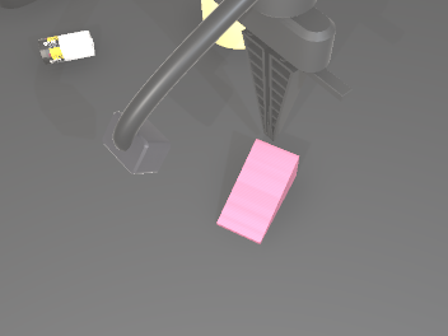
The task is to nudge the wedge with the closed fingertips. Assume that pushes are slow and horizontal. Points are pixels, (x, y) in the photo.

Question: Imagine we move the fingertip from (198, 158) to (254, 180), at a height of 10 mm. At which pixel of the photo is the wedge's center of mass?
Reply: (263, 183)

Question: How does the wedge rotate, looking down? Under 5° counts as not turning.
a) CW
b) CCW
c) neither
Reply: c
